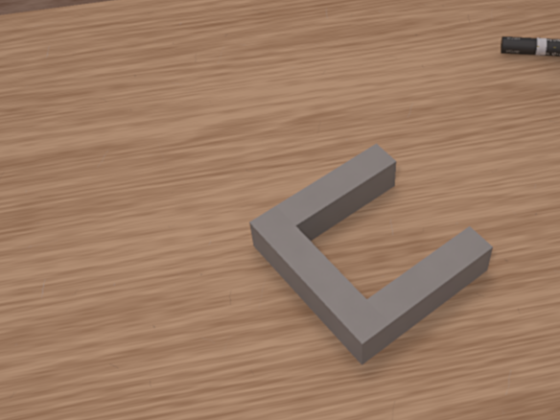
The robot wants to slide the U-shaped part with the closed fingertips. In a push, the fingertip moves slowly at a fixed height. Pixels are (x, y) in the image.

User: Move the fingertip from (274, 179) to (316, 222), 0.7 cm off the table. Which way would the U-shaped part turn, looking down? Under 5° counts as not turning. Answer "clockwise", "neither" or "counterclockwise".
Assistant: neither
